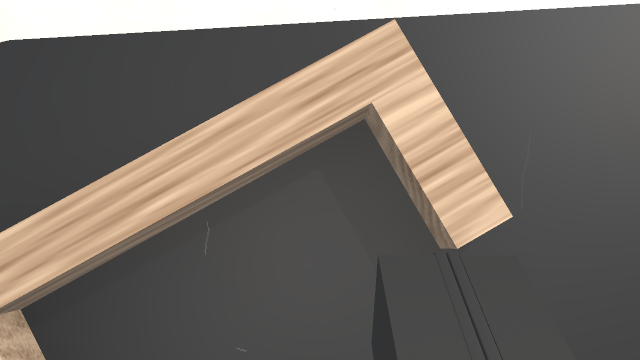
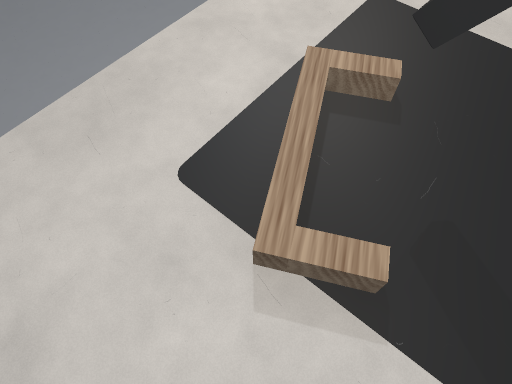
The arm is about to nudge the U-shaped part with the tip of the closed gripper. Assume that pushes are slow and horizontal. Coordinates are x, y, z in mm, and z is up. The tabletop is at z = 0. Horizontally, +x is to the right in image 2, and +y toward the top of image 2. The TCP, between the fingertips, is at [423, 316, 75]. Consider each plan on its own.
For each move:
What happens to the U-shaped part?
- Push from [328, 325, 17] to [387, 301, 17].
It slides, and turns clockwise by about 30° (seen from above).
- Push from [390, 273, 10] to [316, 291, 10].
It slides, and turns clockwise by about 30° (seen from above).
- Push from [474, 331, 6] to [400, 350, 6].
It slides, and turns counterclockwise by about 20° (seen from above).
